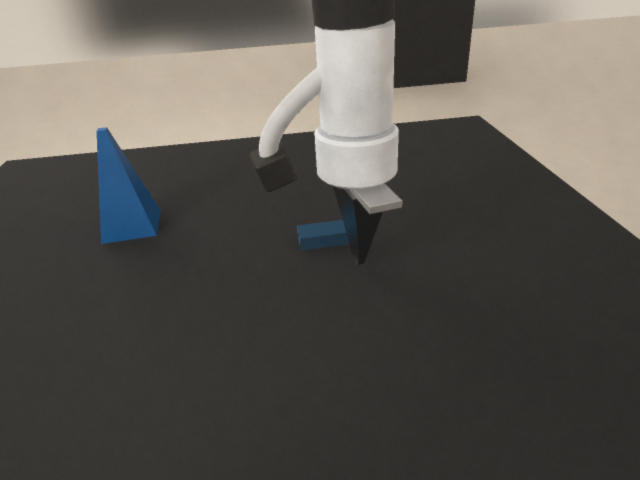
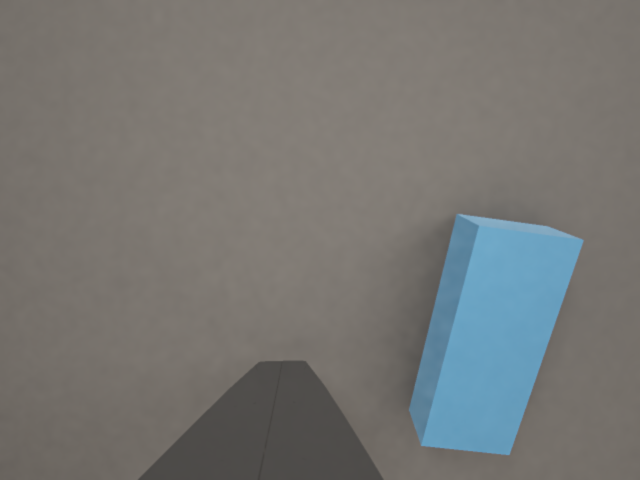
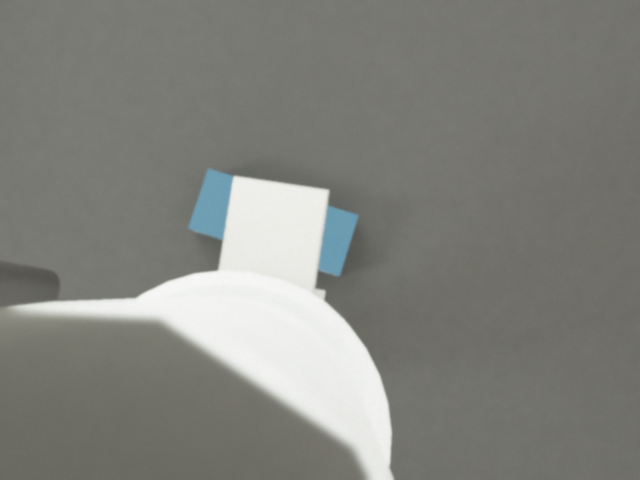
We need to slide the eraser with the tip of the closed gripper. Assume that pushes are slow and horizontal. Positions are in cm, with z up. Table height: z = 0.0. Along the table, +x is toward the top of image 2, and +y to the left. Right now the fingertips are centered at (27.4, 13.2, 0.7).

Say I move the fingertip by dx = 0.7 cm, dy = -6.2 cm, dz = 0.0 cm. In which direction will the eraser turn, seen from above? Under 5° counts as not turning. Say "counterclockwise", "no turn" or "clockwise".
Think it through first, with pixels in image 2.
The push goes from (283, 368) to (520, 345).
In image 2, it goes mostly right.
The center of mass is at (483, 337).
The push's line passes below the center of mass.
Pushing right, below the center of mass, turns it counterclockwise.
Answer: counterclockwise

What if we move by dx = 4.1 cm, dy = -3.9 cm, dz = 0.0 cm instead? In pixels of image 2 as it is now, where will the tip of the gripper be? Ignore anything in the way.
(441, 217)
